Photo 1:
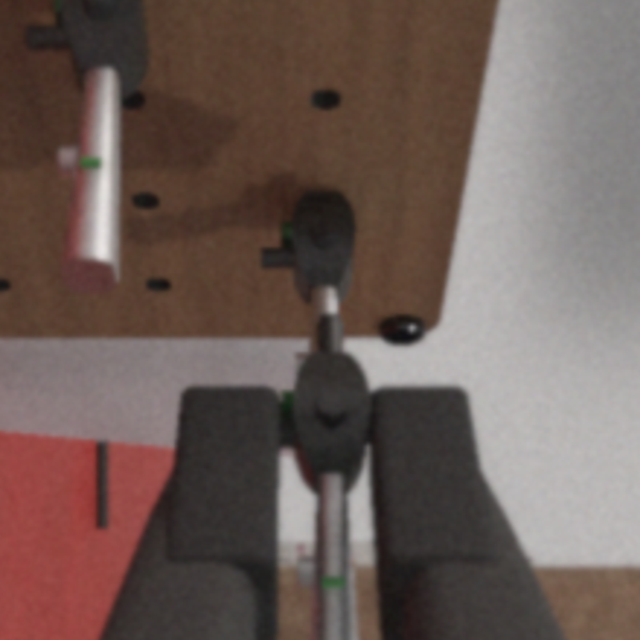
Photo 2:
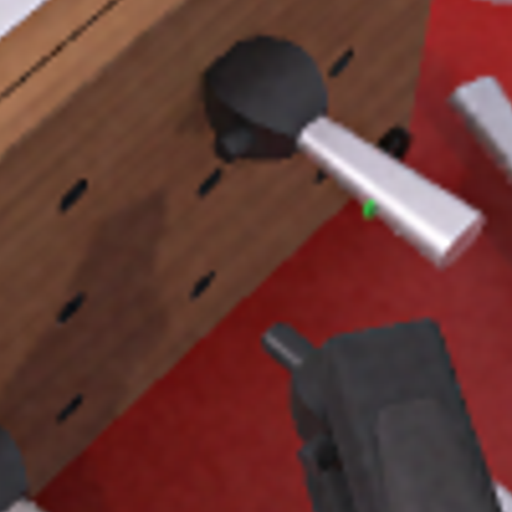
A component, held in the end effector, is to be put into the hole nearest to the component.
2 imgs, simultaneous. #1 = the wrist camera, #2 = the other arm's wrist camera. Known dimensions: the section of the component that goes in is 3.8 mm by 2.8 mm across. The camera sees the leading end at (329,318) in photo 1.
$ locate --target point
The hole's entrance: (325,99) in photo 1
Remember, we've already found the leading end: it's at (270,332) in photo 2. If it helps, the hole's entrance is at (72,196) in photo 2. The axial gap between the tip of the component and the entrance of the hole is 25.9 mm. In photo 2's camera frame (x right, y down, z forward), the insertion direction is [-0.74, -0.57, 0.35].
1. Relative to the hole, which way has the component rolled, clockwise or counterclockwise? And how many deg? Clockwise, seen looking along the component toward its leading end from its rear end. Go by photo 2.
Unclear from this view: somewhere between 9° clockwise and 22° counterclockwise. I'd look again from closer, or from another side.
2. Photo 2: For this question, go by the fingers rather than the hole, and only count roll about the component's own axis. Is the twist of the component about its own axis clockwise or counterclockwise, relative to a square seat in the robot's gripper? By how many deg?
Unclear from this view: probably between 6° clockwise and 25° counterclockwise. I'd look again from closer, or from another side.
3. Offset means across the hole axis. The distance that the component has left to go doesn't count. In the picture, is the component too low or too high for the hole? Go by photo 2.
It's too high in the picture.
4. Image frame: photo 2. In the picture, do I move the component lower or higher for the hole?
Move it lower in the picture.
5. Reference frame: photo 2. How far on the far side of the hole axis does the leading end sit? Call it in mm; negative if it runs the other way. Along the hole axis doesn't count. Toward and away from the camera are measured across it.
0.4
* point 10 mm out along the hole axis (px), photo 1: (326,178)
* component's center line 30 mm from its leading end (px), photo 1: (332,605)
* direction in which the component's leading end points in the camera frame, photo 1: [0.00, -0.83, 0.55]
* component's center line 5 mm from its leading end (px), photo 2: (306,363)
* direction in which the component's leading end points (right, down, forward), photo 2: [-0.71, -0.60, 0.37]
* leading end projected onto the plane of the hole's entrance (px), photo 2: (80,188)
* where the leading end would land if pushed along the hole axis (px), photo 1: (327,105)
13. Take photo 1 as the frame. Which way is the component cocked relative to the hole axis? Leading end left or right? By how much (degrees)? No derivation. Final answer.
0°
